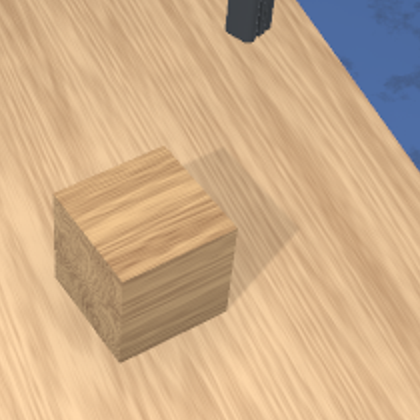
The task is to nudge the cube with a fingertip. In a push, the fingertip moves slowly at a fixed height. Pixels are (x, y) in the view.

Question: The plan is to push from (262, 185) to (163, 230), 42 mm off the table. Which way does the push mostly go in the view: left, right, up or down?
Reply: left

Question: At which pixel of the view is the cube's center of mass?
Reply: (142, 254)

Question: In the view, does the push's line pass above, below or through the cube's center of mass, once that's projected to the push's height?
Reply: Through it

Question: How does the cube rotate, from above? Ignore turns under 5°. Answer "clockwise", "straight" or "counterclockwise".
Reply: straight
